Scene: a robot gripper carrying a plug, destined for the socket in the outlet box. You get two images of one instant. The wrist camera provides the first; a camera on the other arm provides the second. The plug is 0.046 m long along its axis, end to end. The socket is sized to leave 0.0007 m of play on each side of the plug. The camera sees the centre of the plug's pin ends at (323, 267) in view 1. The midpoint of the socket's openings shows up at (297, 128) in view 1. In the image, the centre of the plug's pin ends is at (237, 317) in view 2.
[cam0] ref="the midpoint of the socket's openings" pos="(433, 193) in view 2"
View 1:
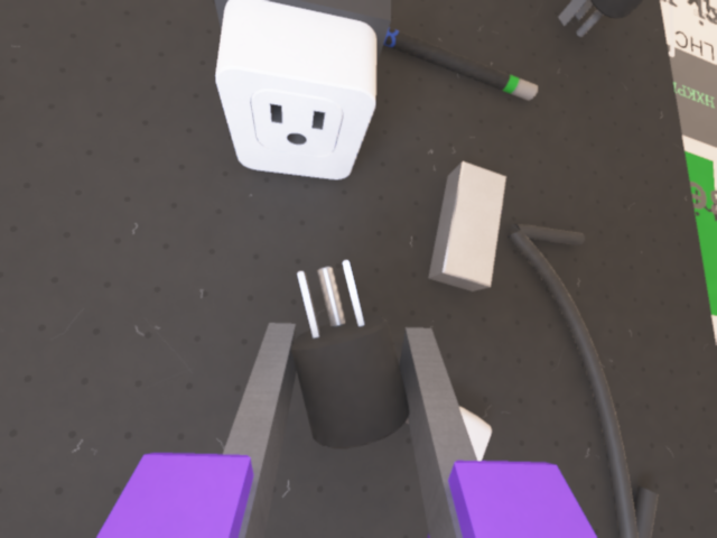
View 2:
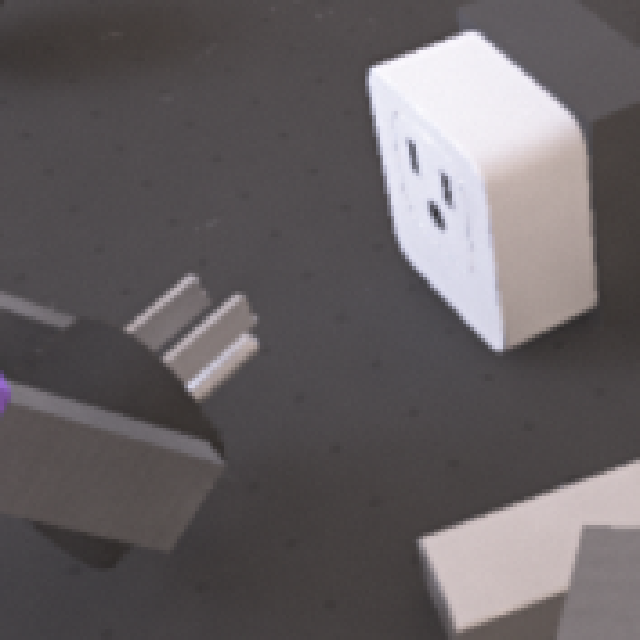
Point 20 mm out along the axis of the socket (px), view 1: (293, 185)
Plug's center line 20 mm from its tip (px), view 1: (339, 332)
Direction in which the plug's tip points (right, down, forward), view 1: [-0.24, -0.97, 0.01]
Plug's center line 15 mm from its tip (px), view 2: (173, 374)
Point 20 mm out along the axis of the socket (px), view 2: (339, 233)
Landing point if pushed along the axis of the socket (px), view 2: (461, 219)
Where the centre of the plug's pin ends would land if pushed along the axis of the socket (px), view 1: (330, 132)

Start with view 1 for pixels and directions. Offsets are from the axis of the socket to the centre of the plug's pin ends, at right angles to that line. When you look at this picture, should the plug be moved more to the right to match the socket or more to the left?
left

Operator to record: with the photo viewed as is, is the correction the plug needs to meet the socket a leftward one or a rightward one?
Leftward

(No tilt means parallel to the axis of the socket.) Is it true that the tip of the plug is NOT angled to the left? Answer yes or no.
no

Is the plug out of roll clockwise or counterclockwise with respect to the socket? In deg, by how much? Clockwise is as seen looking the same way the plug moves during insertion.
9 deg counterclockwise

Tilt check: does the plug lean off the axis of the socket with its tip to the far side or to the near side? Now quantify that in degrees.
8 deg to the near side

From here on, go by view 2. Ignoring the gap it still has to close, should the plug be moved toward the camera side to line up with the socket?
No

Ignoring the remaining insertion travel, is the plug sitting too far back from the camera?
No.
